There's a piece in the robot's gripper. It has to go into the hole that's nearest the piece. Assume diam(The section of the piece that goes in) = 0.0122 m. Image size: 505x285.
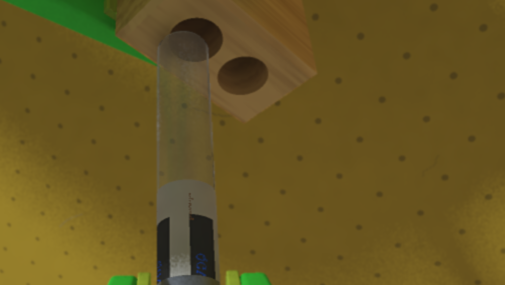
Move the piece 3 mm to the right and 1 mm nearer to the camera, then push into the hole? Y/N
No. Swing the piece's rear end 6° nearer to the camera, pivoting on its tip. Then make that move, and push it straight in.

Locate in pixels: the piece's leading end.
x=182, y=48

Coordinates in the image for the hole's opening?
x=195, y=40

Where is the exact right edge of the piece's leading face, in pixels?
x=205, y=47

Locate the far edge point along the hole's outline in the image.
x=196, y=61

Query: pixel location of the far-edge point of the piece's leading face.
x=183, y=64

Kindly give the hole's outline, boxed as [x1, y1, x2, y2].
[168, 17, 222, 61]

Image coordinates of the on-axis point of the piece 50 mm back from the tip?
x=187, y=235

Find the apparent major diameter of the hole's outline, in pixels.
55 px

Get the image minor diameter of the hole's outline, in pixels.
44 px

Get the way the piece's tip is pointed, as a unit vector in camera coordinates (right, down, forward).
[-0.02, -0.89, 0.46]

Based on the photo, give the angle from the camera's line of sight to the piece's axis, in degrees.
46°

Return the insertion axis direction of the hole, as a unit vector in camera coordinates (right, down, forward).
[-0.02, -0.84, 0.54]

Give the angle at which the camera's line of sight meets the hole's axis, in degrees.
40°

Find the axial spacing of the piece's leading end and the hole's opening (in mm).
1 mm

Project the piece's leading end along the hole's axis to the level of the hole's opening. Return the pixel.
x=182, y=43

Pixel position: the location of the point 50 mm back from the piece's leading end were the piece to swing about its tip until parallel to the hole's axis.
x=187, y=223
